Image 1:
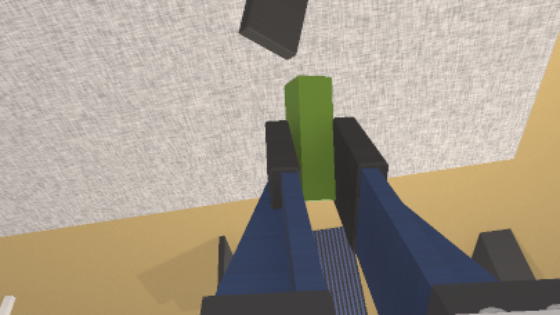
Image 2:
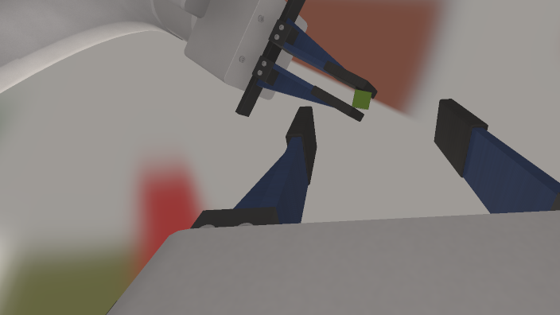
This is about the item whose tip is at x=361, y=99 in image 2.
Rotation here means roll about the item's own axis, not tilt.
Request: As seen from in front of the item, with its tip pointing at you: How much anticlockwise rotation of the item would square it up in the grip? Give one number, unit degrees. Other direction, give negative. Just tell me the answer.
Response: -18.5
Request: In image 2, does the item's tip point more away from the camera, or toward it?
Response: toward
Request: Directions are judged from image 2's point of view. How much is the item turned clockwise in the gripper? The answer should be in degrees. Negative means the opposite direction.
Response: -18.5
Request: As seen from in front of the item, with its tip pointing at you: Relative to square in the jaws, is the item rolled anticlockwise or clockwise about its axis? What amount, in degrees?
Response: anticlockwise, 18.5°
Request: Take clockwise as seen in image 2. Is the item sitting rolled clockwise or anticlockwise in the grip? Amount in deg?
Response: anticlockwise, 18.5°
